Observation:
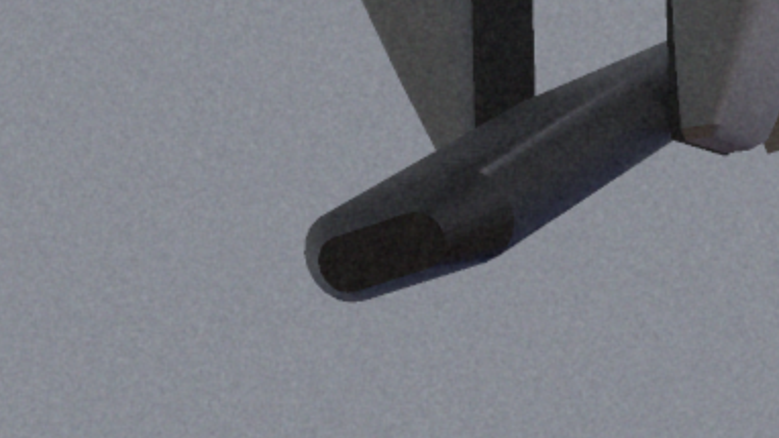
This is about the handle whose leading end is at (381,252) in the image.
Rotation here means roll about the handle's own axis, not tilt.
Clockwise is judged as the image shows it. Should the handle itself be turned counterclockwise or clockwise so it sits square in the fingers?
clockwise
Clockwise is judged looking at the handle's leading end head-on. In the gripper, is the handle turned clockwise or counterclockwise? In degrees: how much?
counterclockwise, 9.2°
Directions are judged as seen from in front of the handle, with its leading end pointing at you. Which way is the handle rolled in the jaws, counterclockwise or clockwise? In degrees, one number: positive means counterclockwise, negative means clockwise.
9.2
